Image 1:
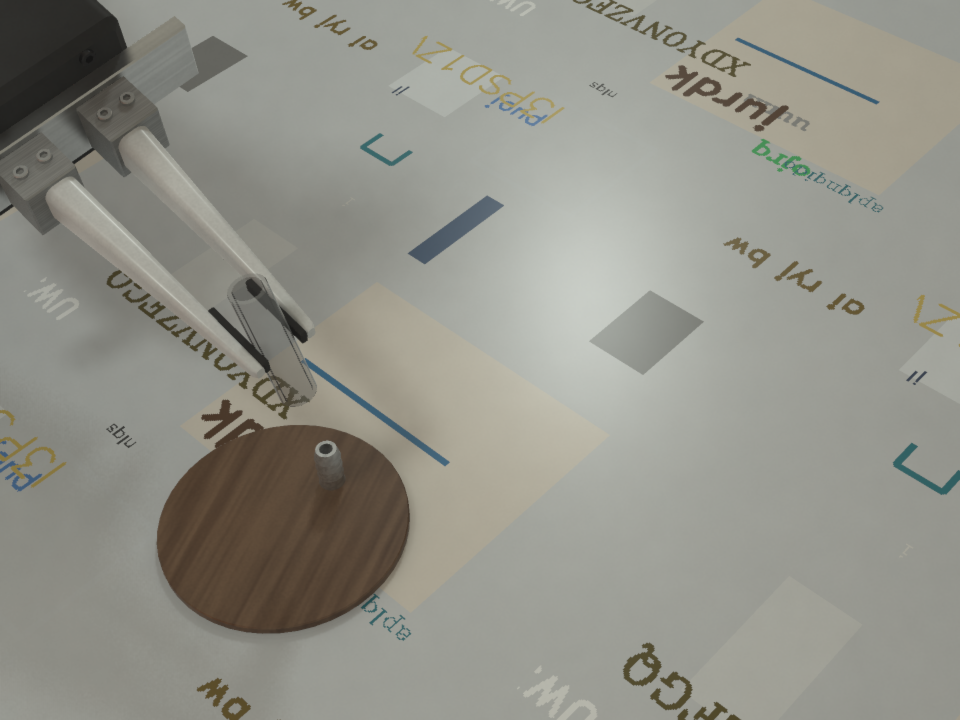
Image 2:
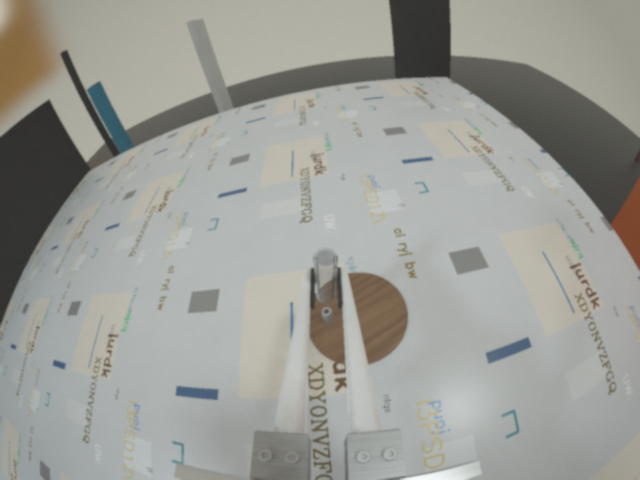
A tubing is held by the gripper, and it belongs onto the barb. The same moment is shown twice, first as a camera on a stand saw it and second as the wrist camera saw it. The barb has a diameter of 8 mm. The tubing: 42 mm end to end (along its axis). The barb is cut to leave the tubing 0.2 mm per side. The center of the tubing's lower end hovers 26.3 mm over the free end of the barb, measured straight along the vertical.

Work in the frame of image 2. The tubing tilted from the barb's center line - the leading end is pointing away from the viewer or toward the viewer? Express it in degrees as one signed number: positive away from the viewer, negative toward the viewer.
7.4
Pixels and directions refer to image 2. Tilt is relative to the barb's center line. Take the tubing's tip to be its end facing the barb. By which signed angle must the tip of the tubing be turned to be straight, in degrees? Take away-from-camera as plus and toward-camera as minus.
-7.4°
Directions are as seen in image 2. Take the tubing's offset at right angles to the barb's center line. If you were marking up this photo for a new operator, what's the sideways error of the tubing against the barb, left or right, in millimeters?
Right, 3.1 mm
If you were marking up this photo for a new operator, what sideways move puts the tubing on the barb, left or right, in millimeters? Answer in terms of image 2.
Left, 3.1 mm
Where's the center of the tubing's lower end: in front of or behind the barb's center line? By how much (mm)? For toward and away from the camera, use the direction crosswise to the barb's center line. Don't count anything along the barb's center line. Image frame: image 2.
in front, 2.9 mm
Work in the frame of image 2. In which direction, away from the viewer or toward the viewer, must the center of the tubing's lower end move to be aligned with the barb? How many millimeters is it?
away, 2.9 mm
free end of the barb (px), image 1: [325, 448]
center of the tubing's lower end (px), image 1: [298, 392]
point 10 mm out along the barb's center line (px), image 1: [321, 426]
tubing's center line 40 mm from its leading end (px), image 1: [249, 294]
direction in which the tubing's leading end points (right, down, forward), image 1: [0.22, 0.65, 0.73]
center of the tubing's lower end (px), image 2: [326, 295]
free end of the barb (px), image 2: [326, 311]
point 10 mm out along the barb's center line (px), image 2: [324, 305]
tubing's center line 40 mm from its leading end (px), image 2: [325, 260]
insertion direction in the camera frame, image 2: [0.17, 0.64, 0.75]
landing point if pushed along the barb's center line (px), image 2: [332, 313]
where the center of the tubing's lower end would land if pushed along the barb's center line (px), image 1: [311, 452]
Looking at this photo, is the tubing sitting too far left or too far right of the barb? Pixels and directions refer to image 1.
It's sitting too far left.
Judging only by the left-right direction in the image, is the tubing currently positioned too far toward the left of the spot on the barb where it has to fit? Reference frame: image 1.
Yes
